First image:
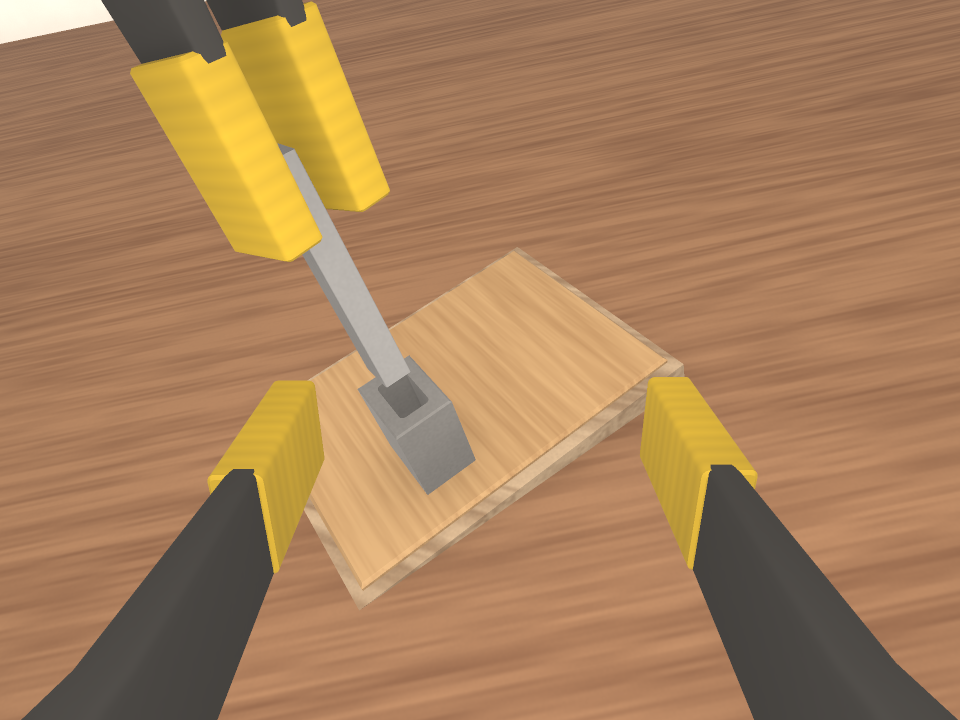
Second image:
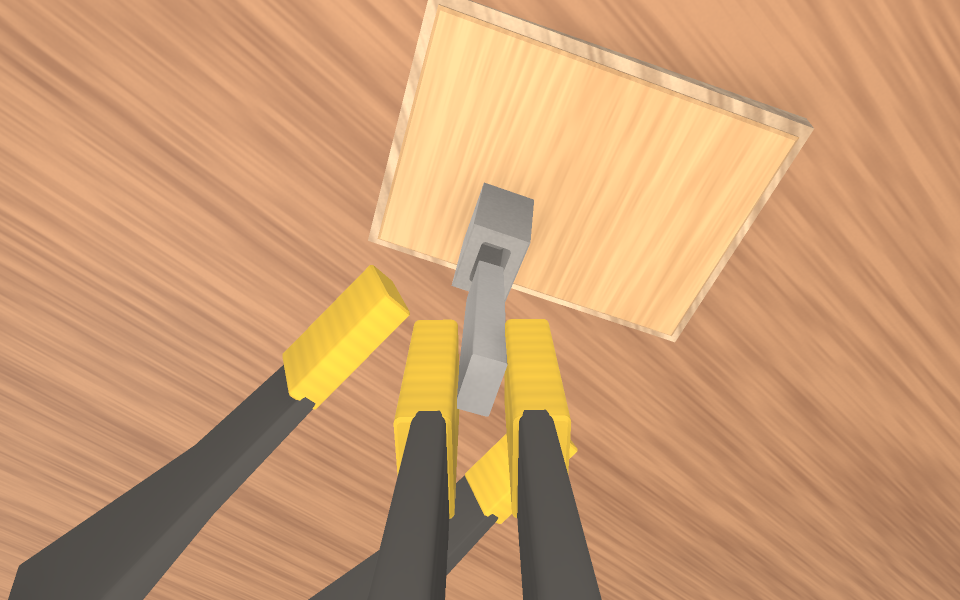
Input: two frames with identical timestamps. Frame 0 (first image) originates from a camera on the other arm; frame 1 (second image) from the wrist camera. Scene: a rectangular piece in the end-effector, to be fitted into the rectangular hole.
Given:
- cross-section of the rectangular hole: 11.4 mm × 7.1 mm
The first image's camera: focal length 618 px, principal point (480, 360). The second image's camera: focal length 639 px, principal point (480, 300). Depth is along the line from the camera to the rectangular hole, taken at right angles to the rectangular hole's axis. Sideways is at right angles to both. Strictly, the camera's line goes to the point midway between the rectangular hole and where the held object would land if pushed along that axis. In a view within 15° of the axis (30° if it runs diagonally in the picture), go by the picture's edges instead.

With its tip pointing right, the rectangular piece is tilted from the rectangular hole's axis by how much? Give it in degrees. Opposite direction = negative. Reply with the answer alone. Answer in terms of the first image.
2
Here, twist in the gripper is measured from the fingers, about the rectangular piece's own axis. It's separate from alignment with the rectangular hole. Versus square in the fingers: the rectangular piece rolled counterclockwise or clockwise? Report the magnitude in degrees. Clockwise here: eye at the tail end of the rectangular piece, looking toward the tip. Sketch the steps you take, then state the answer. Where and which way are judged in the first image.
Across its tip, its midline runs from (376, 378) to (400, 362)
Square in the fingers, that would run from (378, 379) to (398, 361)
So it's rolled about 18° clockwise
=> 18° clockwise
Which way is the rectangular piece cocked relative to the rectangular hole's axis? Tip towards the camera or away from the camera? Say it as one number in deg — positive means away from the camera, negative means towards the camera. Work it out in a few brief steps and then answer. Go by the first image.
If it were straight, the rectangular piece would be seen about 45° from end-on
It's seen about 58° from end-on
Its tail end leans 58 - 45 = 13° away from the camera, so its tip points towards the camera
=> -13
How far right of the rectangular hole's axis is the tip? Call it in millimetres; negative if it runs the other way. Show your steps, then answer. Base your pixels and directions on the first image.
Tip at (388, 370), rectangular hole at (402, 394)
Gap along the axis ≈ 8.2 mm
Pushed straight in, it lands at (401, 394)
Its miss has a component of 1.6 px left
Scale that way ≈ 4.81 px/mm
Offset = 1.6 / 4.81 = 0.3 mm
=> -0.3
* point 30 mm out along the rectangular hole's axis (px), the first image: (350, 290)
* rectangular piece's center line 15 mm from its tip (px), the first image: (355, 309)
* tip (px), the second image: (484, 284)
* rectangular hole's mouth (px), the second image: (489, 265)
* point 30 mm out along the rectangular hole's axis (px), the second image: (474, 345)
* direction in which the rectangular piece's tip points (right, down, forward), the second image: [0.02, -0.37, 0.93]
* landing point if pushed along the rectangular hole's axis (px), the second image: (488, 265)
